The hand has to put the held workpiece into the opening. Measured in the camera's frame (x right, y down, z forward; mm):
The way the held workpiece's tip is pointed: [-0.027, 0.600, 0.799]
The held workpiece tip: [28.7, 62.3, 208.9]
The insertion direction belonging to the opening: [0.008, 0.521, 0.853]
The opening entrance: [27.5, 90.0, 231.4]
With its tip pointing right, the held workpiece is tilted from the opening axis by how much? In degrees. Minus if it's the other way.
-2
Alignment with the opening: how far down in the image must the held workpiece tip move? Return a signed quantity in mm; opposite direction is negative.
12
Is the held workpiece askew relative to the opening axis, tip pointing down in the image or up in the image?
Down
